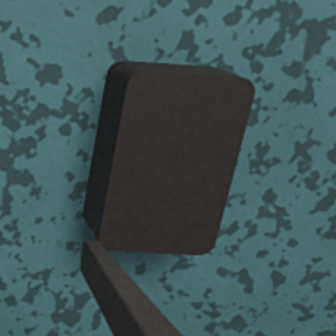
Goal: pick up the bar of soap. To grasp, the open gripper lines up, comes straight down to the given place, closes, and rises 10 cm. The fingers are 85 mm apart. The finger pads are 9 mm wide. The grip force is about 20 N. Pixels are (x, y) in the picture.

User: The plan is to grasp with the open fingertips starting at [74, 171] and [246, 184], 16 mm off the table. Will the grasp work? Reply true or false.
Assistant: true
